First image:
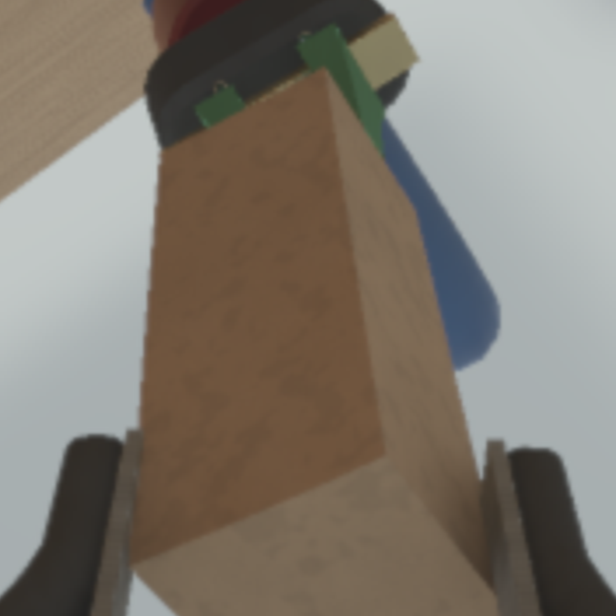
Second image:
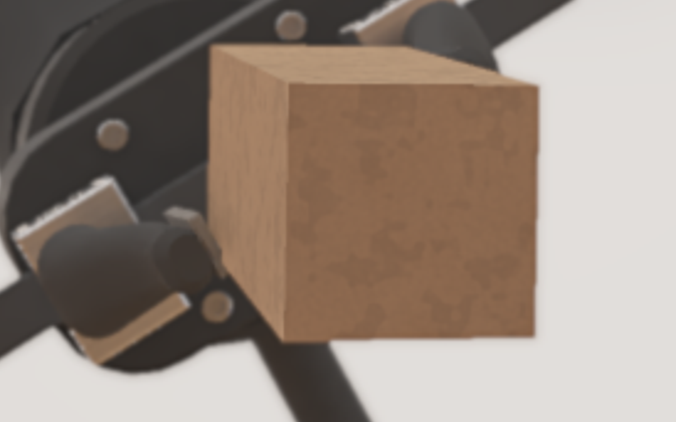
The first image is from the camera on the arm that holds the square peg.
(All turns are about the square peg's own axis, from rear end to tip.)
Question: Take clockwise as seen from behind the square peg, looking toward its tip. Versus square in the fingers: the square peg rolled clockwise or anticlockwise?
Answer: anticlockwise
